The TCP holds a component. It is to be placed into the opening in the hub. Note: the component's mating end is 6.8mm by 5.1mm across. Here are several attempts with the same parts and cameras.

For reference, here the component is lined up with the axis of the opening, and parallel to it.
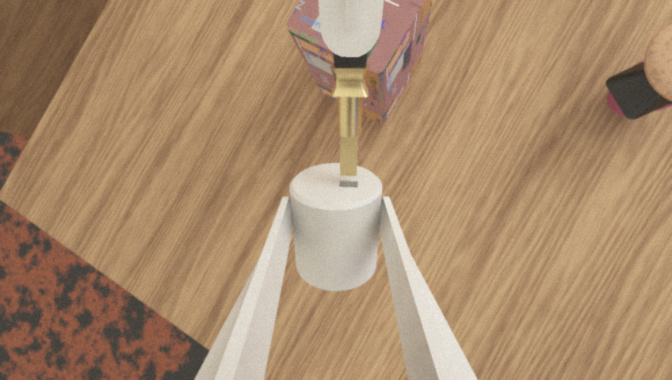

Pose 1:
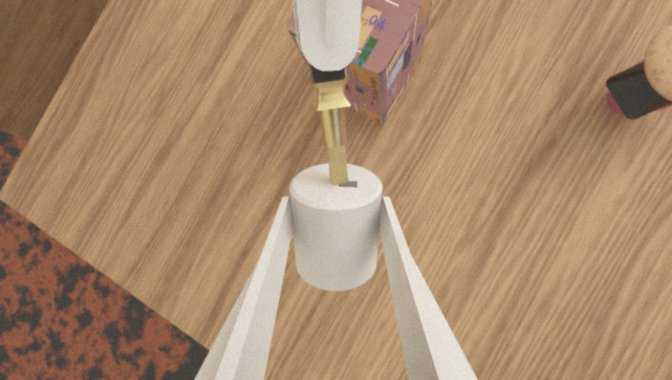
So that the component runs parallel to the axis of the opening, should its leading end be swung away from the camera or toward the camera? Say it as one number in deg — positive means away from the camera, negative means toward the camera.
0
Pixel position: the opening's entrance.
[348, 183]
